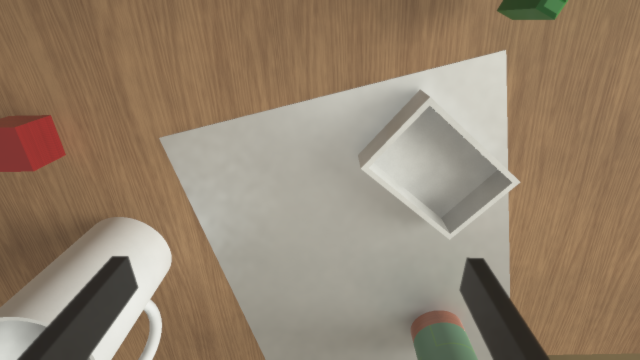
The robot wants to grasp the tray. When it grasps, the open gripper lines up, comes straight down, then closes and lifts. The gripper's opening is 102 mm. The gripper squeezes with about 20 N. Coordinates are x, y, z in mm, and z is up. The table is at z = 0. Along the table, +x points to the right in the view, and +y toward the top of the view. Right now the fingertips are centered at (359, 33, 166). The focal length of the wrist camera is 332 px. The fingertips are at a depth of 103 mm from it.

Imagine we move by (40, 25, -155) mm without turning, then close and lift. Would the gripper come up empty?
Yes.

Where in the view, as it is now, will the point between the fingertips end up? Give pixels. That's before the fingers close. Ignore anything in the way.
(372, 93)

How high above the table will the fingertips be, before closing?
11 mm
